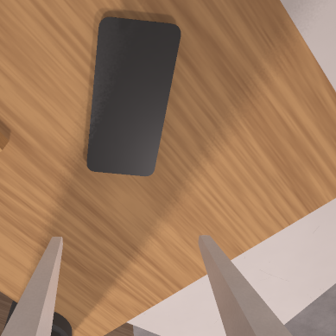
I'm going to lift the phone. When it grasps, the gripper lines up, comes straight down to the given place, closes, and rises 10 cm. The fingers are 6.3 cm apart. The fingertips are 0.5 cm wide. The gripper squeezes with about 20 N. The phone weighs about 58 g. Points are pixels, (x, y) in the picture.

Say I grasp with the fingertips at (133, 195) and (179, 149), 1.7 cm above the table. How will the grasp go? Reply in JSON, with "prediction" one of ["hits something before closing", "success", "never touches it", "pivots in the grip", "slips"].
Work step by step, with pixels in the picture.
Way in: clear.
Between the pads: nothing. They close 0.9 cm short of it.
Answer: {"prediction": "never touches it"}
